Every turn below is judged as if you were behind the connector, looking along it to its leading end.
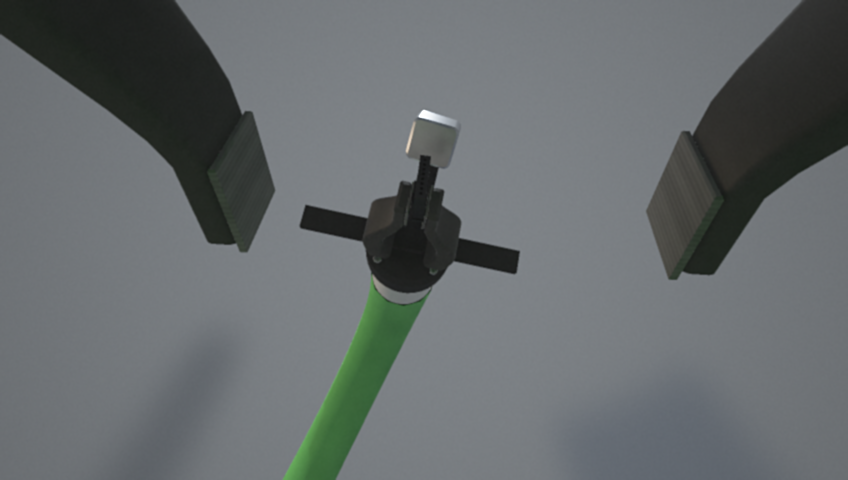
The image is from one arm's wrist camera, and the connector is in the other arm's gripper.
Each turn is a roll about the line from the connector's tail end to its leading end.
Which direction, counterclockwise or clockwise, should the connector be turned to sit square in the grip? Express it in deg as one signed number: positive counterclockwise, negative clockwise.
4
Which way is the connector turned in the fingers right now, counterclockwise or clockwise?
Clockwise
